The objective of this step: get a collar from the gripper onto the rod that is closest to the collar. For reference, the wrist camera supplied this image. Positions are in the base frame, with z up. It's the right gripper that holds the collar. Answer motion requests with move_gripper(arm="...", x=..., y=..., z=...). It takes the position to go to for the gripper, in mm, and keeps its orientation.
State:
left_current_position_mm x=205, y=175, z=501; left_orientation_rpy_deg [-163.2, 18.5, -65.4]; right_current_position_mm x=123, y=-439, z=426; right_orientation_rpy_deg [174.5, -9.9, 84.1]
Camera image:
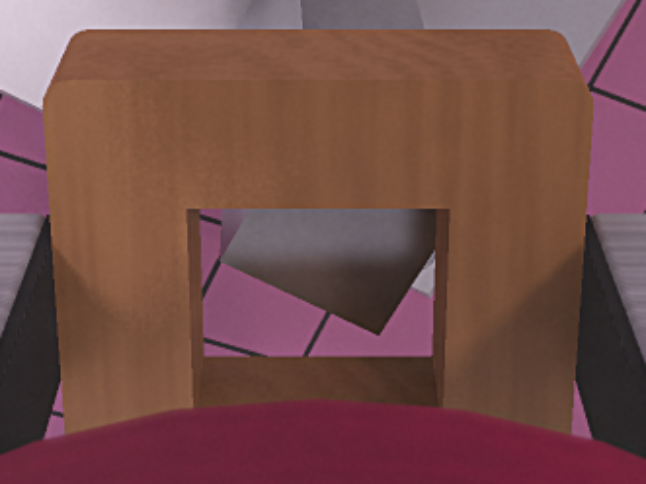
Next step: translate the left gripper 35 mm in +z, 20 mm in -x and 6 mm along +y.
move_gripper(arm="left", x=185, y=181, z=536)
